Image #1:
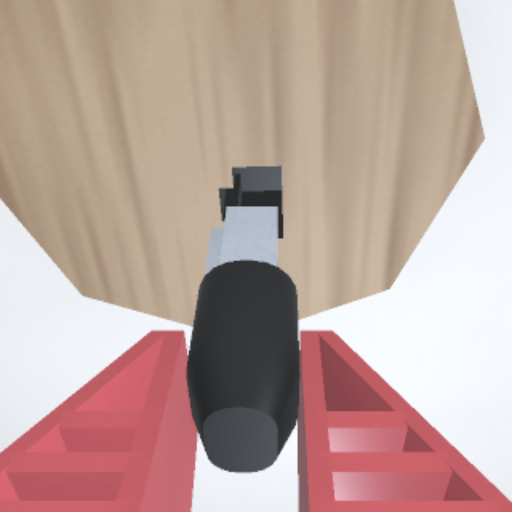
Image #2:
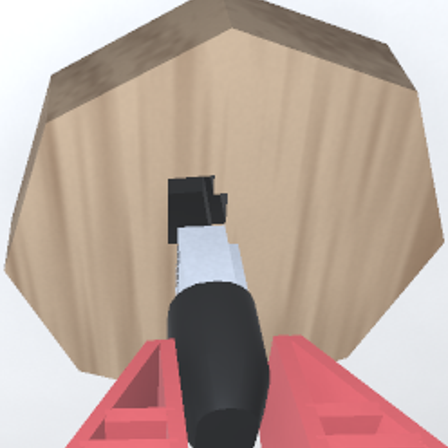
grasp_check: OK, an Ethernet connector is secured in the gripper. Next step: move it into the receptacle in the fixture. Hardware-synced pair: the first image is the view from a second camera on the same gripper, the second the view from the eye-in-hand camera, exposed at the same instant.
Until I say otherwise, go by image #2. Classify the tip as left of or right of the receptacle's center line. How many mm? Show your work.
Tip at x=198, y=258, receptacle at x=190, y=211
Gap along the axis ≈ 11.4 mm
Pushed straight in, it lands at x=192, y=214
Its miss has a component of 1.9 px right
Scale that way ≈ 6.37 px/mm
Offset = 1.9 / 6.37 = 0.3 mm
Answer: Right, 0.3 mm
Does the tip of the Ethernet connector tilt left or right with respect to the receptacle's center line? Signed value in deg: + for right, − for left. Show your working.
Tip at x=198, y=258
30 mm back along its center line: x=221, y=408
If it were straight, that would be at x=220, y=408
The difference has a component of 0.9 px right
At about 8.36 px/mm, that's 0.9 / 8.36 = 0.1 mm
Its back end leans asin(0.1 / 30) = 0° that way
Answer: 0
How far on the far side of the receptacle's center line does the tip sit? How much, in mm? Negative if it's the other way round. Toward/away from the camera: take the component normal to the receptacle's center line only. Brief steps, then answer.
Image #2: tip at x=198, y=258, receptacle at x=190, y=211
Image #1: tip at x=253, y=243, receptacle at x=258, y=204
Let g be the gap along the axis, d the offset away from image #2's camera, and s the offset to the right in image #2
s ≈ 0.3 mm
In image #2 it looks 7.0 mm out along the axis: 0.56 g + 0.83 d = 7.0
In image #1 it looks 5.2 mm out along the axis: 0.5 g - 0.84 d + 0.2 s = 5.2
Solving: g = 11.5 mm, d = 0.7 mm
Answer: +0.7
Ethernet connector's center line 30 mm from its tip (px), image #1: x=243, y=408
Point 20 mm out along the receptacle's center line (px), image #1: x=254, y=285
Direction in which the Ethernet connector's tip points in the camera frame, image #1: [0.00, -0.70, 0.72]
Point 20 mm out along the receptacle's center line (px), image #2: x=201, y=291
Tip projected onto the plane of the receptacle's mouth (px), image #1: x=255, y=200
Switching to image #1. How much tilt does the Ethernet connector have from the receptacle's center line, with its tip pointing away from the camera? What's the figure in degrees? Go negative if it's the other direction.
0
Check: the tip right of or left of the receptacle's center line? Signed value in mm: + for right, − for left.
-0.5
